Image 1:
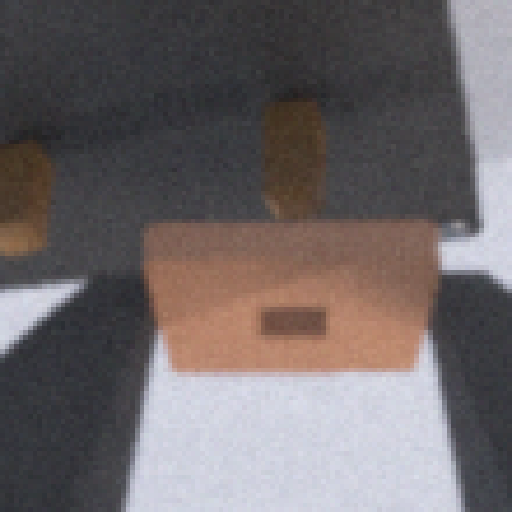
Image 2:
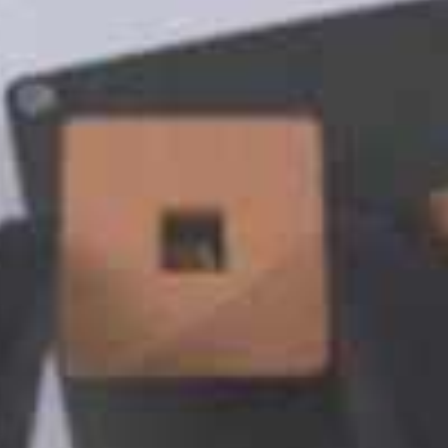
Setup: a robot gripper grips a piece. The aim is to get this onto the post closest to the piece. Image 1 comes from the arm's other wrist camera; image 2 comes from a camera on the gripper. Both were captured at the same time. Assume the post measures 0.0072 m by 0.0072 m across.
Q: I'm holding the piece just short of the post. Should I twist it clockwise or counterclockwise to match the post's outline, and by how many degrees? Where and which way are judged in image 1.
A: Counterclockwise, 13 degrees.
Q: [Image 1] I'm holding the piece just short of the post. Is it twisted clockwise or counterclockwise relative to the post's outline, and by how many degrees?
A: Clockwise, 13 degrees.
